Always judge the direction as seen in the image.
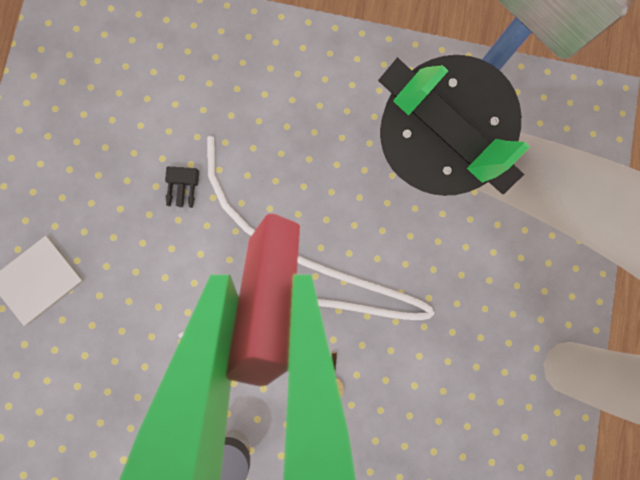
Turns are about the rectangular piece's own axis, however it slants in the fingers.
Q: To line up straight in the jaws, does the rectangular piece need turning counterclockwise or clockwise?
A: Counterclockwise

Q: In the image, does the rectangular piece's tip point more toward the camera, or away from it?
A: Away

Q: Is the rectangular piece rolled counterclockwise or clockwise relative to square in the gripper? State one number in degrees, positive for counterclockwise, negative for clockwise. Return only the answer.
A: -30.6
